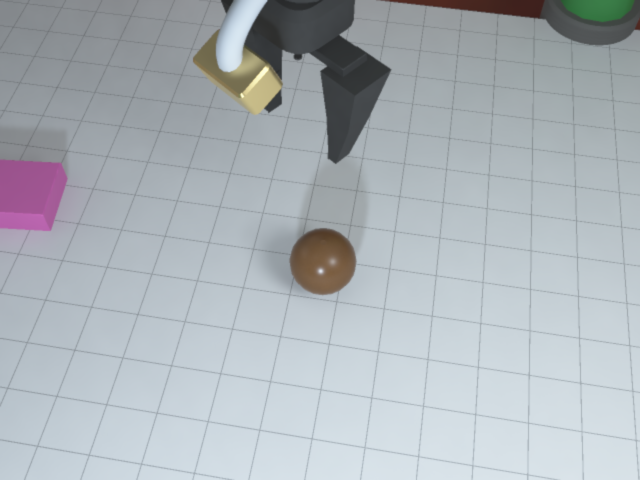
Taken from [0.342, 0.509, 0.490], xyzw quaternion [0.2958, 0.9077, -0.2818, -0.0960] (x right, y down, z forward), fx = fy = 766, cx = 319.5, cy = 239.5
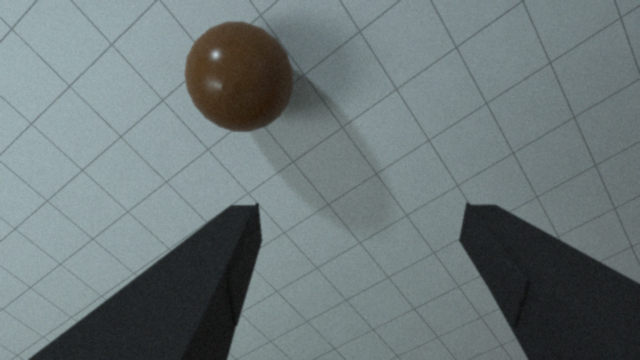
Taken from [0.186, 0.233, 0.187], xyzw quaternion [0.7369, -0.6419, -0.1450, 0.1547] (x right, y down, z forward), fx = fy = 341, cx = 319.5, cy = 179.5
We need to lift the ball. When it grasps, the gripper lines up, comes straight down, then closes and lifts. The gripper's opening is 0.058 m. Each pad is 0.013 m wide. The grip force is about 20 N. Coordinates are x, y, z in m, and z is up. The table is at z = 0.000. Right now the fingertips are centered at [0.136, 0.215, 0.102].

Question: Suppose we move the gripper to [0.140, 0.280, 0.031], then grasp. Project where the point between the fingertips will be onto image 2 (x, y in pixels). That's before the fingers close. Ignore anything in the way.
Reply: [211, 116]

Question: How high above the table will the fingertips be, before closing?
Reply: 0.031 m

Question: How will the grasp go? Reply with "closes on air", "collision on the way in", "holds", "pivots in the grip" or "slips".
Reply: collision on the way in
